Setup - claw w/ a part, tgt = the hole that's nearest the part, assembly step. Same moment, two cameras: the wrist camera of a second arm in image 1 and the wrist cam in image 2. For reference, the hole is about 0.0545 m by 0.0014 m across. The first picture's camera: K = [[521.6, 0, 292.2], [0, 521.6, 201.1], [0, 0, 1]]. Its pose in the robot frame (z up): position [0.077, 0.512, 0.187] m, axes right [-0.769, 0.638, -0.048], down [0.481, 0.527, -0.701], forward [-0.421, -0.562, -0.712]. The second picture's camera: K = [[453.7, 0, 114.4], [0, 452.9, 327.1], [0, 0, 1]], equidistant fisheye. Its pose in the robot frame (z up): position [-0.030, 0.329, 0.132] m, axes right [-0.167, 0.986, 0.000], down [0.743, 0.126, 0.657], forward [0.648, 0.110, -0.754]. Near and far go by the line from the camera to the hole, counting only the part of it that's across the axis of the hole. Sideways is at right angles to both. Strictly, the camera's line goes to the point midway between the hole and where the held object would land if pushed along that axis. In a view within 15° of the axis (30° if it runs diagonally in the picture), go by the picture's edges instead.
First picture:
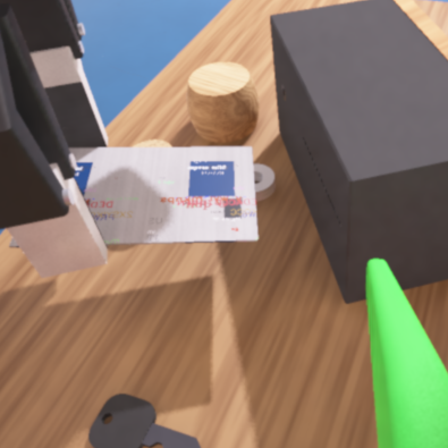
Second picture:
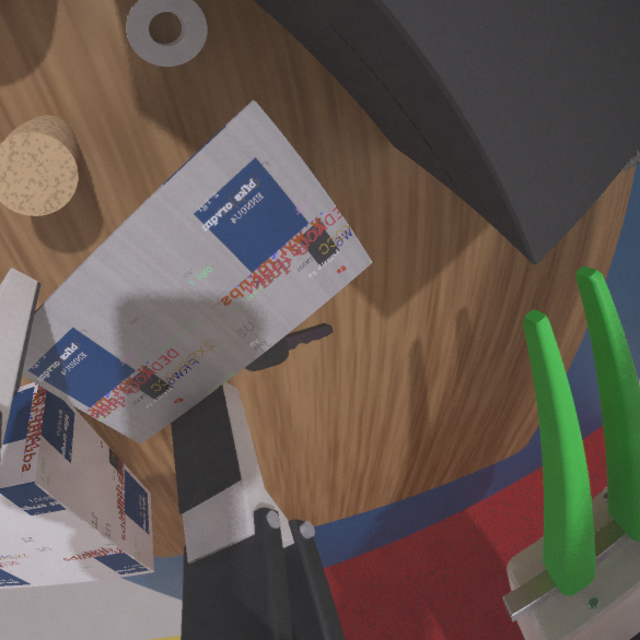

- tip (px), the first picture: (254, 189)
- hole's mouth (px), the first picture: (320, 178)
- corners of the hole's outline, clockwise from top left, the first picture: (304, 138), (340, 223), (340, 226), (304, 140)
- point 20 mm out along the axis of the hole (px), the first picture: (272, 188)
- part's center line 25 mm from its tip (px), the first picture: (191, 190)
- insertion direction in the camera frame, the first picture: [0.97, -0.21, 0.14]
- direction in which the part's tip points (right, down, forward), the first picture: [0.99, -0.02, 0.12]
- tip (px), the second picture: (323, 189)
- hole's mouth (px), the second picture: (405, 113)
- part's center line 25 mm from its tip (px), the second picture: (245, 258)
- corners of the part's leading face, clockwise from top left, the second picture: (257, 104), (259, 105), (370, 259), (369, 257)
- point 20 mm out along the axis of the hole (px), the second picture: (348, 171)
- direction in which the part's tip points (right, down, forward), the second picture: [0.69, -0.62, -0.38]
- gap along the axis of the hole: 27 mm
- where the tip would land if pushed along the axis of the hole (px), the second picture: (402, 108)
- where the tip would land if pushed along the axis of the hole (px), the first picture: (319, 176)
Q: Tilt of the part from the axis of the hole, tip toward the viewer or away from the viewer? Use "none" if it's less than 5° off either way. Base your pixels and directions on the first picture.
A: none
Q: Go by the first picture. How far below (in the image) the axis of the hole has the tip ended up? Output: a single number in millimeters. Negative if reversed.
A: -1
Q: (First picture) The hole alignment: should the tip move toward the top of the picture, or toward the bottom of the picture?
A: down
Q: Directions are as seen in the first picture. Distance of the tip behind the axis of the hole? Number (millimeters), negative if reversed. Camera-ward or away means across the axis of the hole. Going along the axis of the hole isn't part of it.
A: 1
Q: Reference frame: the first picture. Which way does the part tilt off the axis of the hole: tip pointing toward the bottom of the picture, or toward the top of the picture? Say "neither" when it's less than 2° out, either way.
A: down
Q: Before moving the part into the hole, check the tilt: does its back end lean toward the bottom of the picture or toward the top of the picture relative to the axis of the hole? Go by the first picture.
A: up
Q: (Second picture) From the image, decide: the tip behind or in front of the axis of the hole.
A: in front
